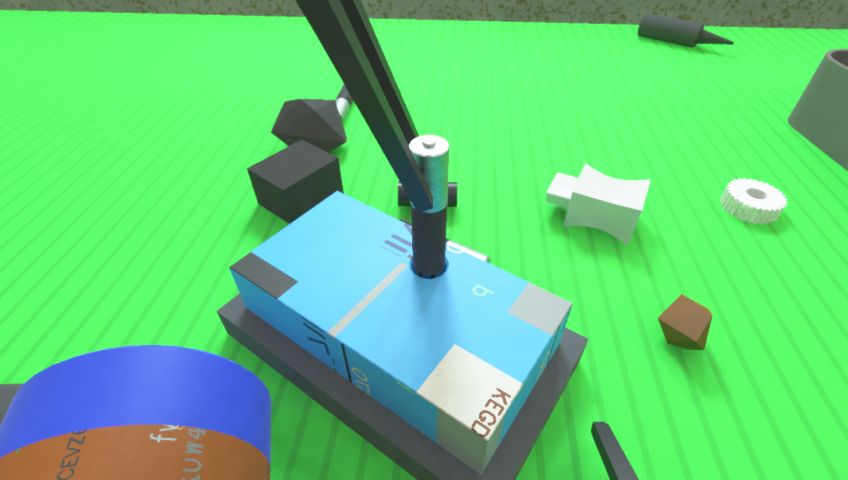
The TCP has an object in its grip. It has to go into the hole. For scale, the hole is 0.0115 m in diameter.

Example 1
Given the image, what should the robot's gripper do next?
It's lined up and straight, so push it straight in.
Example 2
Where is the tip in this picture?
(429, 263)
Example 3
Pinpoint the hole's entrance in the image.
(429, 264)
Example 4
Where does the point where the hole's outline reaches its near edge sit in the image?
(429, 277)
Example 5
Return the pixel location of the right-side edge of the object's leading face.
(444, 264)
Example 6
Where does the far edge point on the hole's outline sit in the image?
(429, 251)
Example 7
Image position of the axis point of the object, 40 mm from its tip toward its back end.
(429, 158)
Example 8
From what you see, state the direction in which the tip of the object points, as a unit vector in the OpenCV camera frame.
[0.01, 0.73, 0.68]
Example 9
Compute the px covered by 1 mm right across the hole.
3.1
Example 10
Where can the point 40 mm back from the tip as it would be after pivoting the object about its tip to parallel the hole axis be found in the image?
(429, 158)
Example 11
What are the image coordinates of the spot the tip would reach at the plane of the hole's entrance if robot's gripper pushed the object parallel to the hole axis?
(429, 264)
